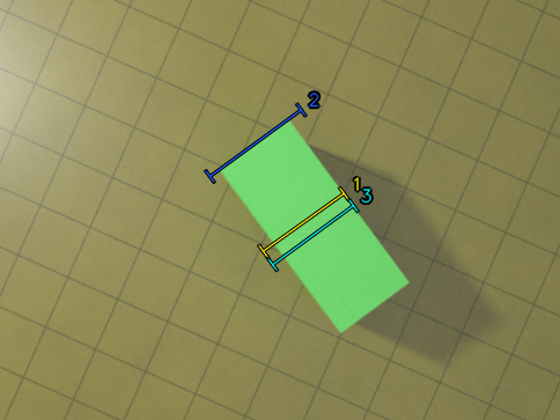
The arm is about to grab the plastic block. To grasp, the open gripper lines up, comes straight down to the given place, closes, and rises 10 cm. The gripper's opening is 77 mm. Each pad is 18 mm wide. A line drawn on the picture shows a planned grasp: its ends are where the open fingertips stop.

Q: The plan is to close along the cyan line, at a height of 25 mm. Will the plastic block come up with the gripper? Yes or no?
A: Yes
